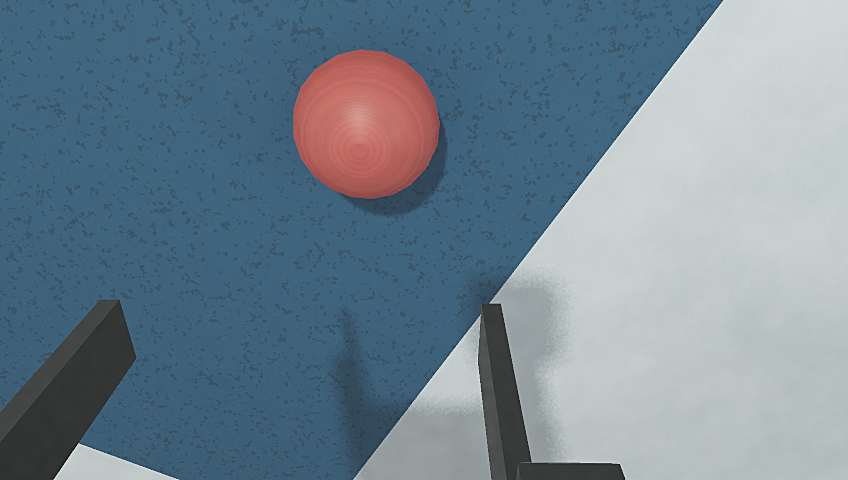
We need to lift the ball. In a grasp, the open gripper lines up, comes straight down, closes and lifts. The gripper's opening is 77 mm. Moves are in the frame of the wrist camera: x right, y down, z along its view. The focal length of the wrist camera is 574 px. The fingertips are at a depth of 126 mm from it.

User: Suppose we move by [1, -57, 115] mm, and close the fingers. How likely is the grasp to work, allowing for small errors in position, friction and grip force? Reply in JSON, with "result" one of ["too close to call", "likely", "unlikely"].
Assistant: {"result": "unlikely"}
